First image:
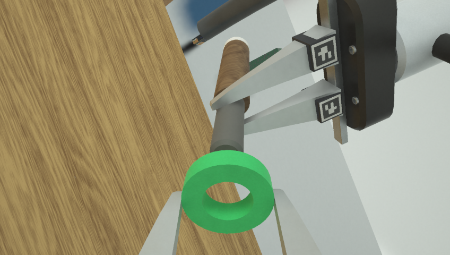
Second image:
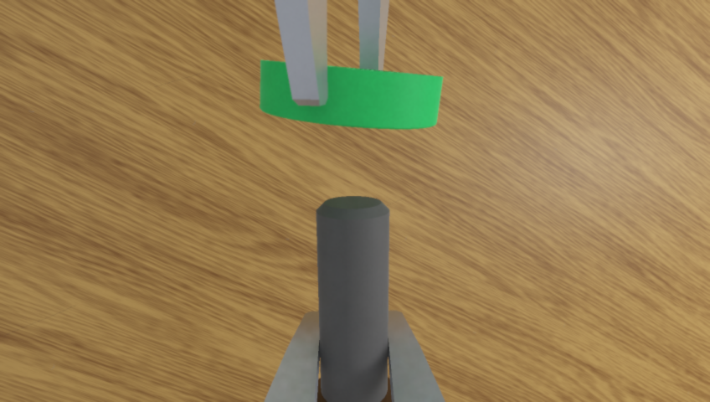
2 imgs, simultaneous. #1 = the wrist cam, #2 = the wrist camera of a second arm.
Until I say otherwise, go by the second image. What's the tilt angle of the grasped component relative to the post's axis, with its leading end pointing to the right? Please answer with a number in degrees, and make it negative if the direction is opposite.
-5
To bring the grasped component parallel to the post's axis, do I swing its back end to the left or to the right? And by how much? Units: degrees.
5° left
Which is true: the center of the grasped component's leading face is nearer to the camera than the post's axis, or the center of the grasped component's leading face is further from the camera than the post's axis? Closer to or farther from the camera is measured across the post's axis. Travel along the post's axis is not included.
Nearer
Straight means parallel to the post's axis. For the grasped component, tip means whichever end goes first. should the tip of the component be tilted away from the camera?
no
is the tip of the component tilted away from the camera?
yes
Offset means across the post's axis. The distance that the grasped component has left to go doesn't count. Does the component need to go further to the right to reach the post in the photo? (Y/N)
Y
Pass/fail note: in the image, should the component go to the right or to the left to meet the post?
To the right
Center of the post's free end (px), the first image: [226, 155]
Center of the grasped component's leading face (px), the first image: [227, 185]
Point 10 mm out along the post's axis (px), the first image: [225, 168]
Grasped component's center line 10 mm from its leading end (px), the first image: [227, 201]
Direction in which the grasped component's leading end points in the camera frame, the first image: [0.01, -0.49, 0.87]
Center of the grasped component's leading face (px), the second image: [348, 115]
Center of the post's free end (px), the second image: [352, 202]
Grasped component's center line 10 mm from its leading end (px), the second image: [352, 69]
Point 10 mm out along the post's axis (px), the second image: [352, 160]
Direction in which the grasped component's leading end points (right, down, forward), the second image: [-0.09, 0.95, 0.30]
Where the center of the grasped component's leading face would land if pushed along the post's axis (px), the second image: [349, 203]
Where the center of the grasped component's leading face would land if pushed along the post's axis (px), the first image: [230, 155]
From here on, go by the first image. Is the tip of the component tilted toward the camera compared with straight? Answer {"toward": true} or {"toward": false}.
{"toward": false}
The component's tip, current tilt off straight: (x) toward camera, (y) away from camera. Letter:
y
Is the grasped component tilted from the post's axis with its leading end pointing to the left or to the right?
Left
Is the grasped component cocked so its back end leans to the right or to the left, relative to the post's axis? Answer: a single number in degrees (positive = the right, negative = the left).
2
